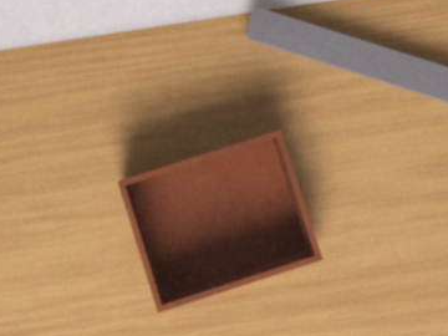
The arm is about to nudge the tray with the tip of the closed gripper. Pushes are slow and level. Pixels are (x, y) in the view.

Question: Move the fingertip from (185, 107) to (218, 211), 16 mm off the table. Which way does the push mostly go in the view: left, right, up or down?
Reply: down

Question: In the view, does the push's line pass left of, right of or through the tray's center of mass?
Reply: Through it

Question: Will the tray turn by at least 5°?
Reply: No.
